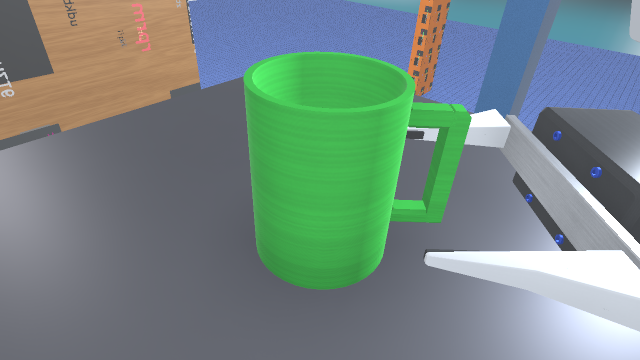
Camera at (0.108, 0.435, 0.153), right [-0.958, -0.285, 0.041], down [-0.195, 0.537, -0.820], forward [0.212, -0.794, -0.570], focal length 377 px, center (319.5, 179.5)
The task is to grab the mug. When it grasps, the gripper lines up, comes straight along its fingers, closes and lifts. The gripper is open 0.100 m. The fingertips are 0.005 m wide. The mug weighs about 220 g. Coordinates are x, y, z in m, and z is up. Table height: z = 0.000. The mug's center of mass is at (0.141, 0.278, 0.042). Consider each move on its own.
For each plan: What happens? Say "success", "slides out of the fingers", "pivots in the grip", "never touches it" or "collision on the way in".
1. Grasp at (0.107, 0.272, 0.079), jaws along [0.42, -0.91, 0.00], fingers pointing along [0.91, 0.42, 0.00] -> success
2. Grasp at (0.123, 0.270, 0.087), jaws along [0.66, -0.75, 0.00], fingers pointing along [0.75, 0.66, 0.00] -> slides out of the fingers
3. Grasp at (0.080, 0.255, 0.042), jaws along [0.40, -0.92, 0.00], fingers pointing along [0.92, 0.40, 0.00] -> never touches it
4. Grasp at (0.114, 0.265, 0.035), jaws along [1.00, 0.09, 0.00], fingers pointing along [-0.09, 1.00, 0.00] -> collision on the way in
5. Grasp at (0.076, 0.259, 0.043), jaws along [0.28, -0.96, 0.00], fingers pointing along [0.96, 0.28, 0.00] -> never touches it
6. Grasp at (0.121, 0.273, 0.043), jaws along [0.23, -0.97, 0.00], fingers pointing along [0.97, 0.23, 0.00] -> success
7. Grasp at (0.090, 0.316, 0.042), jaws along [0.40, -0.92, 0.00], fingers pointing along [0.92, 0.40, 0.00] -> collision on the way in
